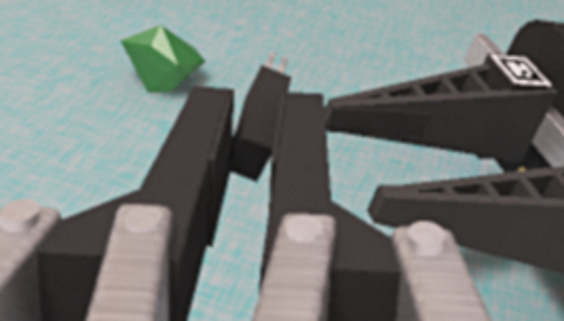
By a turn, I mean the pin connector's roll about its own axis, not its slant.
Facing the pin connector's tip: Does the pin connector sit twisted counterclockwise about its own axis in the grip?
yes
